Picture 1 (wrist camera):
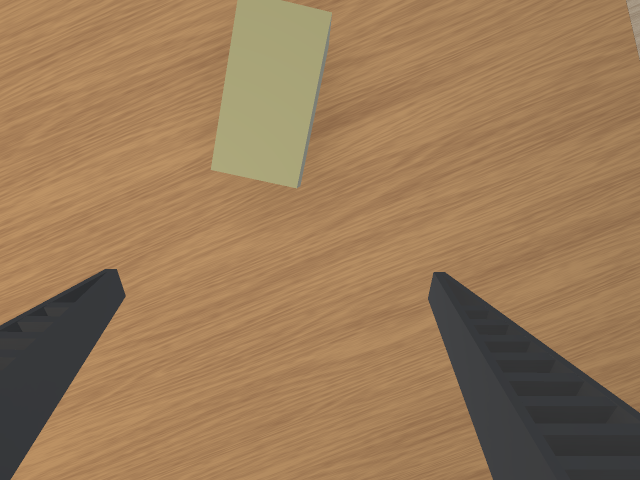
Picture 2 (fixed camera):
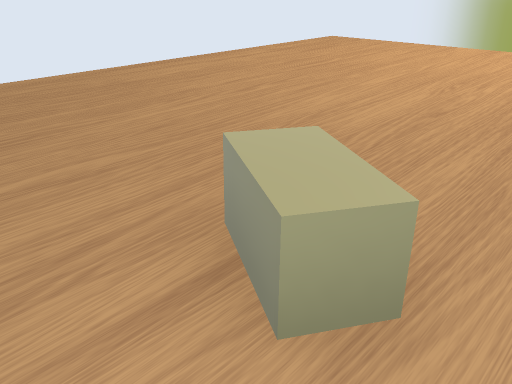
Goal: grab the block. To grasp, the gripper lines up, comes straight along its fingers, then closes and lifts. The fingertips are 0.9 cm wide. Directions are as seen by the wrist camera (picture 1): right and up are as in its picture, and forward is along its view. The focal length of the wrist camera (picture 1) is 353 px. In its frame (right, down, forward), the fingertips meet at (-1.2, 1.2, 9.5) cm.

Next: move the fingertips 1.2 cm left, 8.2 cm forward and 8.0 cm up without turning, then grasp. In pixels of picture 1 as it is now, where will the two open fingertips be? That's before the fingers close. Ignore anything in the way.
(188, 102) and (354, 104)

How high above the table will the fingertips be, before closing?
2.2 cm

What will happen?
It's held firmly, and lifts cleanly.
